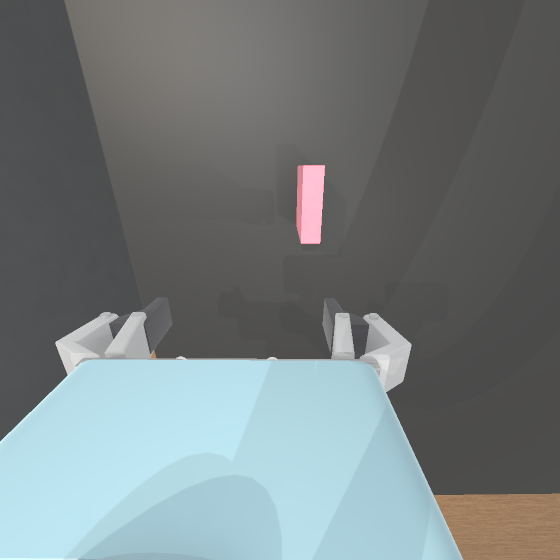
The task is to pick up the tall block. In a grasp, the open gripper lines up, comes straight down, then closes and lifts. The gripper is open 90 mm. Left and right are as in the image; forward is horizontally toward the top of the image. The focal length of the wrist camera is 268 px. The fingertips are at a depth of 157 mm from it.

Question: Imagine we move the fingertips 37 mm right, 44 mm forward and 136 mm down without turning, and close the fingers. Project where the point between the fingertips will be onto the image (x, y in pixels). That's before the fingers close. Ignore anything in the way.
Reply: [298, 203]

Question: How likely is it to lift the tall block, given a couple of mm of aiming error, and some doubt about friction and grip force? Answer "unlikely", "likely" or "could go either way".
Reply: likely

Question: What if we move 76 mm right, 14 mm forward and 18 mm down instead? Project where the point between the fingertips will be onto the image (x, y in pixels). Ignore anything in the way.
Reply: [370, 277]

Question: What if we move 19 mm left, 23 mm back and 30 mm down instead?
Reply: [227, 318]
